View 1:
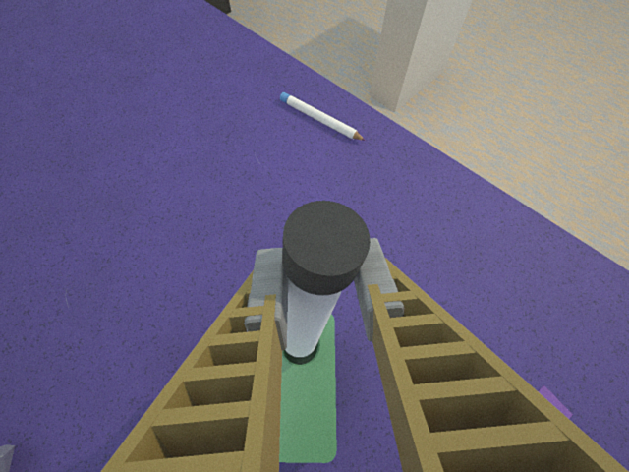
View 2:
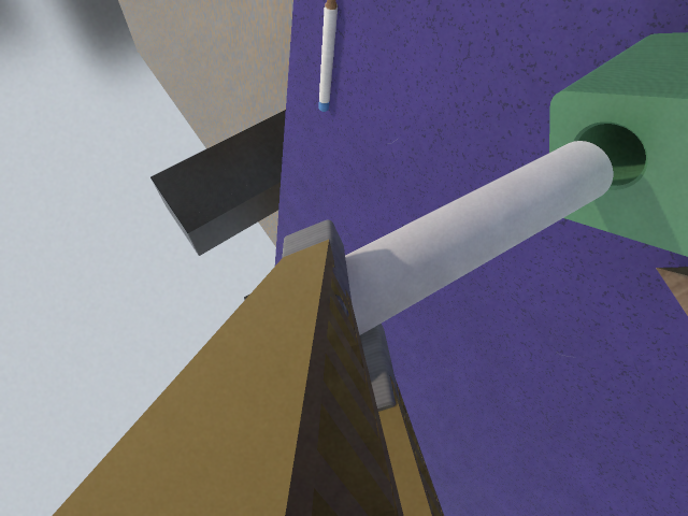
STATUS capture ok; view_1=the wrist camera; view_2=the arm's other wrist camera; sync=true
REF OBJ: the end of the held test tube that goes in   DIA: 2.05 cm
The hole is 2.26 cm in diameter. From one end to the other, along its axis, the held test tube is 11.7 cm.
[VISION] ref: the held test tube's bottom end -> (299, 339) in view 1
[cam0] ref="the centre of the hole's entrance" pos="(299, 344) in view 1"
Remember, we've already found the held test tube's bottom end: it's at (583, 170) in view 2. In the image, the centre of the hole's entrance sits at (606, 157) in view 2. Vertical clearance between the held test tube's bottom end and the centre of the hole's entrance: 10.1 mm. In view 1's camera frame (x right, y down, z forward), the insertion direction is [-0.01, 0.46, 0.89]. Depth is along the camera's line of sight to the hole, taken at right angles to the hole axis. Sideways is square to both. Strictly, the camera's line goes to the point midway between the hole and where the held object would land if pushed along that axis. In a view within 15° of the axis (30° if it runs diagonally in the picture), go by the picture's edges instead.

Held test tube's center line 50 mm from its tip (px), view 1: (306, 312)
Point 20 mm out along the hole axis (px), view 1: (299, 338)
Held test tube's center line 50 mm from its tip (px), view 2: (471, 230)
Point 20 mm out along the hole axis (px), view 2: (569, 184)
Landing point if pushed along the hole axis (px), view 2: (602, 156)
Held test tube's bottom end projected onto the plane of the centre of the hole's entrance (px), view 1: (299, 342)
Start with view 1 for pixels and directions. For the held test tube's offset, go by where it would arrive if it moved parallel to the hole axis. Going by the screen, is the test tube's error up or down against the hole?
The error is up on the screen.
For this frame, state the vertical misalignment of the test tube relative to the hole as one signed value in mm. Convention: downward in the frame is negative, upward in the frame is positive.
+1.5 mm
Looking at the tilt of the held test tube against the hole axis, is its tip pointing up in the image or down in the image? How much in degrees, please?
Down, 3.6°
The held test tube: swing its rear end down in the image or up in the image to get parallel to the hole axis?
Down
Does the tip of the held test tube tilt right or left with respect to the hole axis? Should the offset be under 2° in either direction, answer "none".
Left
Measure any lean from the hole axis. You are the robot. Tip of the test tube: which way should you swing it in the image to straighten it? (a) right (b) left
a
